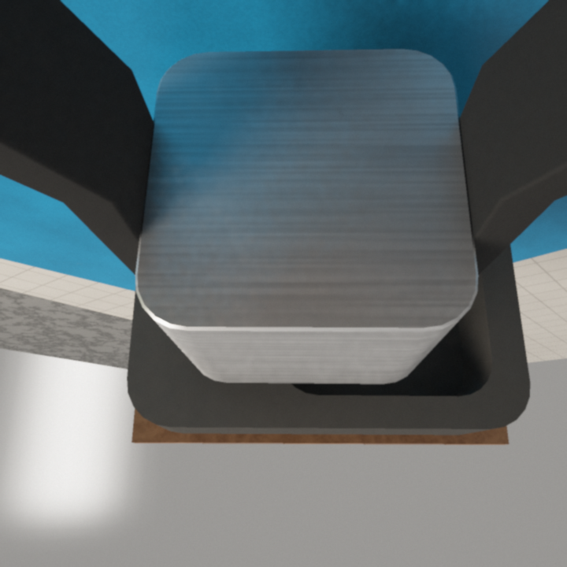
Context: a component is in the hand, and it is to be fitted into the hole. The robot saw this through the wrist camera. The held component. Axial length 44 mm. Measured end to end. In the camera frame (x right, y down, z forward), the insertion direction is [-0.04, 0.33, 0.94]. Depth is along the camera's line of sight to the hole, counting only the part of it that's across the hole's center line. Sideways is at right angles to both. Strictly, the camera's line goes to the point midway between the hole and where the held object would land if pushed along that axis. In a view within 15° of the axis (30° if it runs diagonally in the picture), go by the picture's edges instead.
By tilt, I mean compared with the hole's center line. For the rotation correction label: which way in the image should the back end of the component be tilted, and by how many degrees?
Right, 5°

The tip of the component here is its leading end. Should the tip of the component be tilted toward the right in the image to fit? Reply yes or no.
no

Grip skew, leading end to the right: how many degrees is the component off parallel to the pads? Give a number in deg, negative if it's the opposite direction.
0
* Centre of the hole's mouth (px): (382, 291)
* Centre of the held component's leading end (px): (304, 273)
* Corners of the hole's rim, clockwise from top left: (280, 197), (472, 201), (496, 396), (279, 394)
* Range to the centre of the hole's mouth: 14.3 cm
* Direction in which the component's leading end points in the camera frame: [0.04, 0.35, 0.94]
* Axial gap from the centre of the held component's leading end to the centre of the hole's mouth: 11.5 mm
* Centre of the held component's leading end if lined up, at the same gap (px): (392, 276)
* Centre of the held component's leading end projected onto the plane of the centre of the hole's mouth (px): (301, 289)
